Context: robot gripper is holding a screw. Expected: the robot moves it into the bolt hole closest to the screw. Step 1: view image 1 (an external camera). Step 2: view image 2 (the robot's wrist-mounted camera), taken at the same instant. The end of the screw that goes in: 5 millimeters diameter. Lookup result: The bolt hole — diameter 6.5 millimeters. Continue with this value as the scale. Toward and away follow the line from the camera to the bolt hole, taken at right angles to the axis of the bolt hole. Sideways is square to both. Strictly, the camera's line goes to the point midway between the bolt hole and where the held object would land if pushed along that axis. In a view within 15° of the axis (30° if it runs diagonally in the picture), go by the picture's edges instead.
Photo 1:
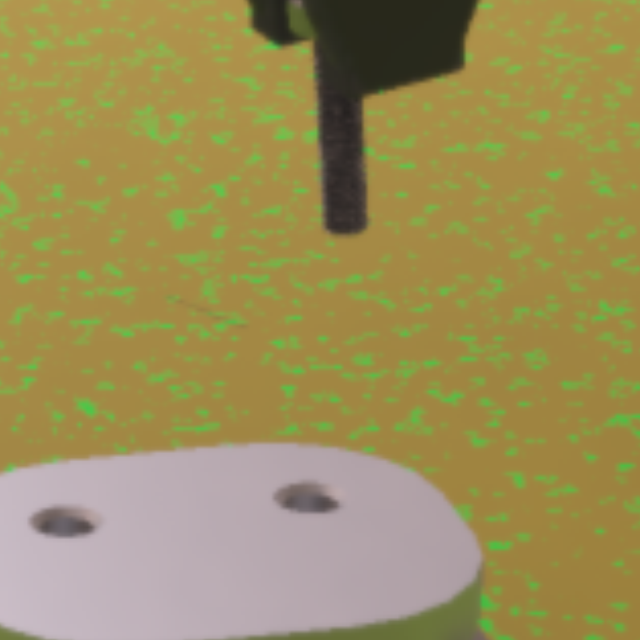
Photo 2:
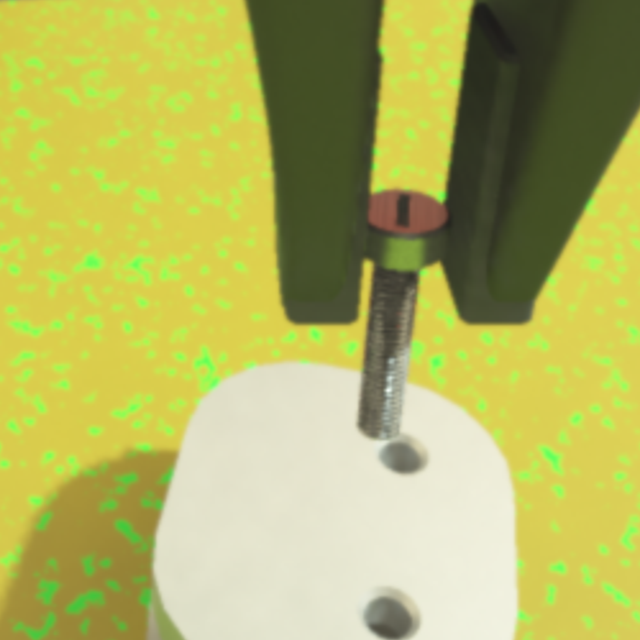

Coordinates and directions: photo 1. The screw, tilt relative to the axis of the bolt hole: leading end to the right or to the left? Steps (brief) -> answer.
Leading end at (345, 227)
10 mm back along its center line: (341, 143)
If it were straight, that would be at (346, 139)
The difference has a component of 5.3 px to the left
At about 9.56 px/mm, that's 5.3 / 9.56 = 0.6 mm
Its top leans asin(0.6 / 10) = 3° that way, so its leading end points to the right
=> Right

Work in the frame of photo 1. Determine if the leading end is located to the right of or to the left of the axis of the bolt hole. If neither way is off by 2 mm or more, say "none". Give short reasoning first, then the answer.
Leading end at (345, 227), bolt hole at (311, 497)
Gap along the axis ≈ 35.5 mm
Pushed straight in, it lands at (342, 524)
Its miss has a component of 31.5 px to the right
Scale that way ≈ 9.01 px/mm
Offset = 31.5 / 9.01 = 3.5 mm
=> Right

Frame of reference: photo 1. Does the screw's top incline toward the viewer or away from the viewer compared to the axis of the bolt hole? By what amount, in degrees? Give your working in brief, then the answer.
If it were straight, the screw would be seen about 70° from end-on
It's seen about 63° from end-on
Its top leans 70 - 63 = 7° toward the viewer, so its leading end points away from the viewer
=> Toward, 7°

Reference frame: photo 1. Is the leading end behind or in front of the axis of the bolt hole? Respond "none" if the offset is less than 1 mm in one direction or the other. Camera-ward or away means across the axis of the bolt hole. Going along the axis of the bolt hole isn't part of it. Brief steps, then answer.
Photo 1: leading end at (345, 227), bolt hole at (311, 497)
Photo 2: leading end at (378, 427), bolt hole at (389, 613)
Let g be the gap along the axis, d the offset away from photo 1's camera, and s the offset to the right in photo 1
s ≈ 3.5 mm
In photo 1 it looks 29.3 mm out along the axis: 0.91 g + 0.41 d = 29.3
In photo 2 it looks -7.5 mm across the axis (right is positive): 1.0 d - 0.08 s = -7.5
Solving: g = 35.5 mm, d = -7.2 mm
=> In front
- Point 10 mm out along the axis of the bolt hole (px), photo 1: (311, 417)
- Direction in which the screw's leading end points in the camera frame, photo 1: [0.16, 0.88, 0.45]
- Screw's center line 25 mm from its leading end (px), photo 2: (400, 236)
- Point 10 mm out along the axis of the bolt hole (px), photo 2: (404, 568)
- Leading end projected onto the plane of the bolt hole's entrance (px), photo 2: (328, 609)

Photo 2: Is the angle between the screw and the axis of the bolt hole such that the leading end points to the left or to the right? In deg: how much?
Right, 7°
